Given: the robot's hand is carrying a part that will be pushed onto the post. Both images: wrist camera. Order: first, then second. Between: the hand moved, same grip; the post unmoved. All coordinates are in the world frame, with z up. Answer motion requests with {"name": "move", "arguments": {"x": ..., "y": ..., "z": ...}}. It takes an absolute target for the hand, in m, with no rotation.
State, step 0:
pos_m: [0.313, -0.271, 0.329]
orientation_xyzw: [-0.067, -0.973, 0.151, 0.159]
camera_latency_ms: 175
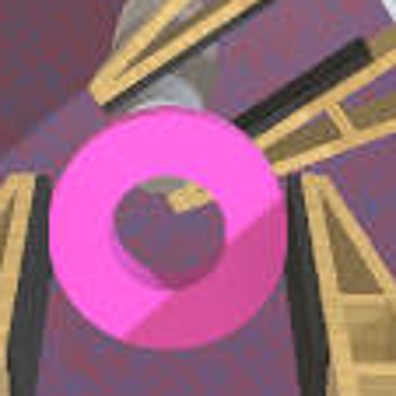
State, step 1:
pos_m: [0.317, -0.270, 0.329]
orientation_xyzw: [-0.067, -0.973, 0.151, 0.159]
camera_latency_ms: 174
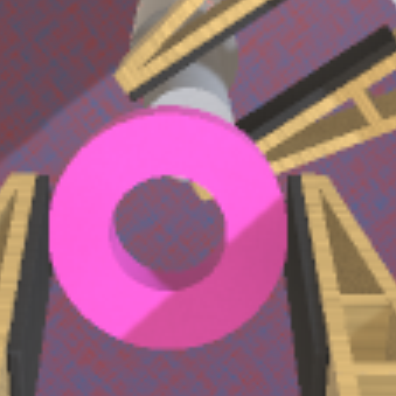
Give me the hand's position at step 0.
[0.313, -0.271, 0.329]

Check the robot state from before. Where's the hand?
[0.317, -0.270, 0.329]

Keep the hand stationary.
{"name": "move", "arguments": {"x": 0.317, "y": -0.270, "z": 0.329}}
